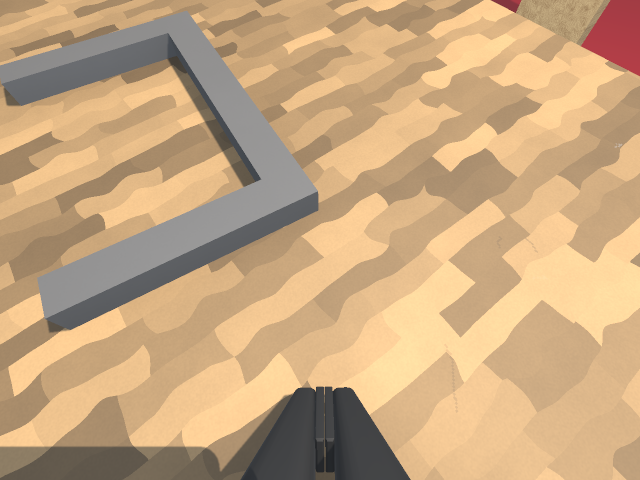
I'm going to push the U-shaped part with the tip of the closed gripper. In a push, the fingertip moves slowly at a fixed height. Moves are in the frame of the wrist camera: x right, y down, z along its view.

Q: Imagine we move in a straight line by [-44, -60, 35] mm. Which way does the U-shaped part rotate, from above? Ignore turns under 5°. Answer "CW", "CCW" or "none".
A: none

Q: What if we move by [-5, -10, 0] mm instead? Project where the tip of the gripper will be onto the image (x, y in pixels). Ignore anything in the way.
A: [308, 368]

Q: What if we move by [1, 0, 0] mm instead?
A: [329, 401]
